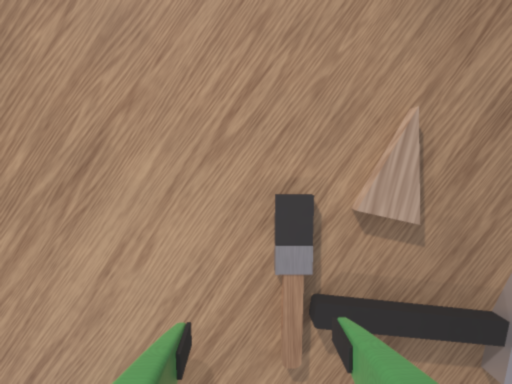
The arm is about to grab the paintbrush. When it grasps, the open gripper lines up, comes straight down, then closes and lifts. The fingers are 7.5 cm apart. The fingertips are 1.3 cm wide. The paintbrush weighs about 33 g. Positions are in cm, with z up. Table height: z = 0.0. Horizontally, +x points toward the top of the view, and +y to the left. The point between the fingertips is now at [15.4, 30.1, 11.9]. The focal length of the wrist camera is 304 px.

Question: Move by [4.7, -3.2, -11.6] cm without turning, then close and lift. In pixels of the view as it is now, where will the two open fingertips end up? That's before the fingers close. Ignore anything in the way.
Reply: [248, 210] and [331, 208]

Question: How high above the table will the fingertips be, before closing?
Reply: 0.3 cm

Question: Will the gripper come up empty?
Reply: No.

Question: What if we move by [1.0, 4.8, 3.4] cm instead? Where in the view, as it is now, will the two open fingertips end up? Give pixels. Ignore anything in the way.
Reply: [59, 359] and [240, 353]

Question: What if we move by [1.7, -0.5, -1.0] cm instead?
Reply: [202, 293] and [335, 289]

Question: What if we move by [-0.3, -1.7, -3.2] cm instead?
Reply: [227, 310] and [343, 306]

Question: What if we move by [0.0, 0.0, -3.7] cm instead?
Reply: [201, 301] and [315, 297]
